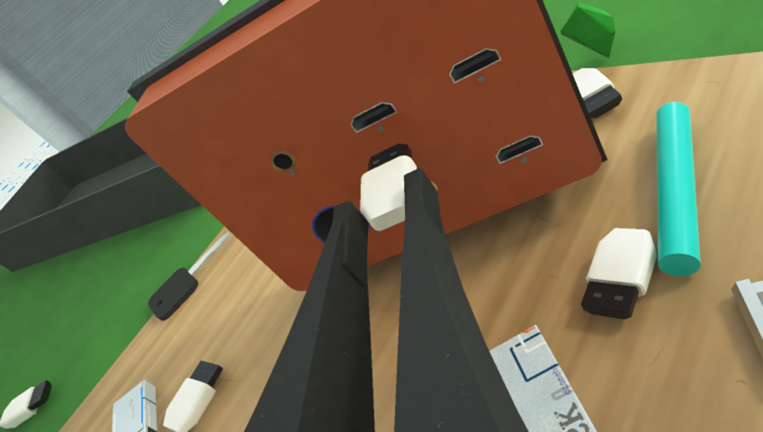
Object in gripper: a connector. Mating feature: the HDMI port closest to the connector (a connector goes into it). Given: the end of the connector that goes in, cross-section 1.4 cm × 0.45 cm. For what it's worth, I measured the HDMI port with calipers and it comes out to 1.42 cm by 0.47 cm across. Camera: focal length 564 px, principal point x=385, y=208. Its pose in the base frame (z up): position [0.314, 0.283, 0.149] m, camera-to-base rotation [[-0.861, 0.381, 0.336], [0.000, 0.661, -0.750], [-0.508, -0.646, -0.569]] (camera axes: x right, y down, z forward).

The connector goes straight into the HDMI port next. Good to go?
No. Move the connector 5.1 mm to the left and 9.2 mm nearer to the camera. Then slide it straight in.
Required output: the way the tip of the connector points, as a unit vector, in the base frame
[0.01, -1.00, 0.01]
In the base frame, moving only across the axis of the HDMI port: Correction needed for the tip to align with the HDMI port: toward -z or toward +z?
+z
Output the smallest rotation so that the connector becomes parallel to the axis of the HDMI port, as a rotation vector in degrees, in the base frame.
[0, 0, -1]
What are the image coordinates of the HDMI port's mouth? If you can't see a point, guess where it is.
x=372, y=116
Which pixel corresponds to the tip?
x=388, y=154
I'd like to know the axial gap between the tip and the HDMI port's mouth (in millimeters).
7.4 mm
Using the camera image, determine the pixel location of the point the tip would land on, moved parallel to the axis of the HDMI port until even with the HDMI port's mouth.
x=388, y=141
